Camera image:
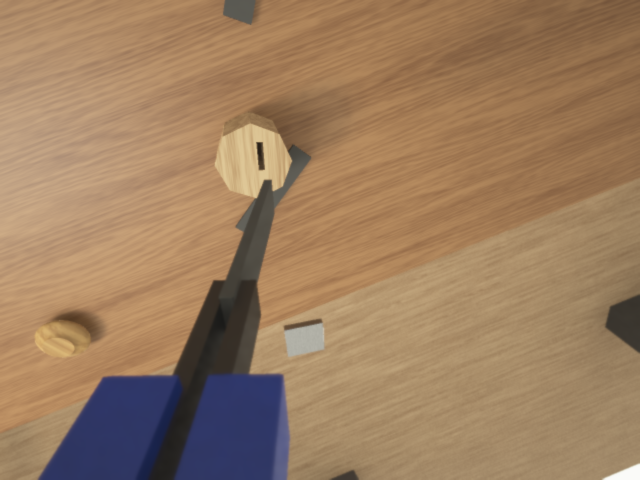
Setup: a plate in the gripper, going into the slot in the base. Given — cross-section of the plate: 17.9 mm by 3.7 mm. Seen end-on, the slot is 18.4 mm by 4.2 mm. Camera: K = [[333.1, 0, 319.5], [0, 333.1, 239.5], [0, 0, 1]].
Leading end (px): x=269, y=196
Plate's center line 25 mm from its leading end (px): x=262, y=220
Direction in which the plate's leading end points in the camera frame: [-0.01, -0.51, 0.86]
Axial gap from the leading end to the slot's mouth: 62.1 mm
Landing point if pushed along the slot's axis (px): x=261, y=160
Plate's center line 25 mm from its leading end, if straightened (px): x=274, y=219
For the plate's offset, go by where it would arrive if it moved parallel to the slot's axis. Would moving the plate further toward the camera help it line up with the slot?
Yes
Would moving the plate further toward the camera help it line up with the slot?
Yes
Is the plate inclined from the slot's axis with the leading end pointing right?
Yes
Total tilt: 12°
